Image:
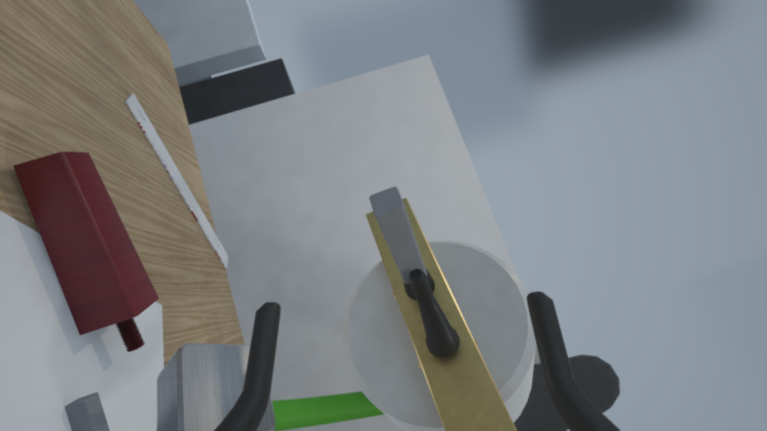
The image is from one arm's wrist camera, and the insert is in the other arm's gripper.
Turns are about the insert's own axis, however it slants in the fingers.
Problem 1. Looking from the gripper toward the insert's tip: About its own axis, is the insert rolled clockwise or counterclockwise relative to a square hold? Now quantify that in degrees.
Counterclockwise, 2 degrees

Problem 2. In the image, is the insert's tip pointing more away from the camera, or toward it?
Toward
